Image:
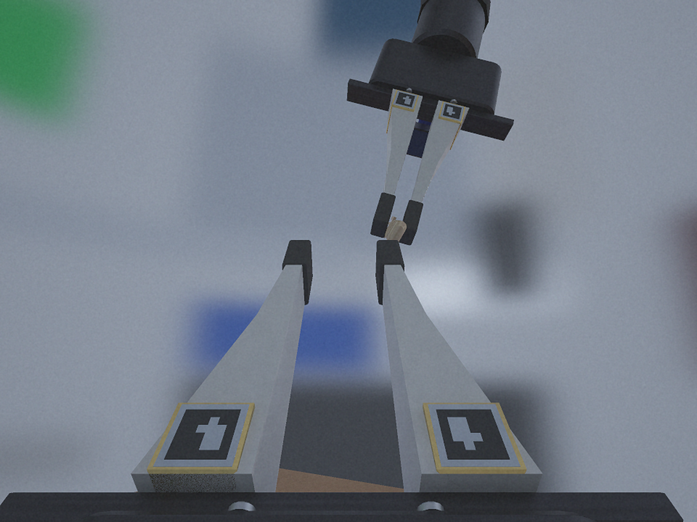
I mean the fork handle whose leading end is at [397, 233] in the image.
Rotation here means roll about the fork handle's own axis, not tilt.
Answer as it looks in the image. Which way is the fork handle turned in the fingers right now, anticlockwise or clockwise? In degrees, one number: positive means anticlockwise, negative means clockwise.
-14.2
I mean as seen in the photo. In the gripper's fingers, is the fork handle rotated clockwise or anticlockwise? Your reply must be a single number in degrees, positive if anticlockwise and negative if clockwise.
-14.2
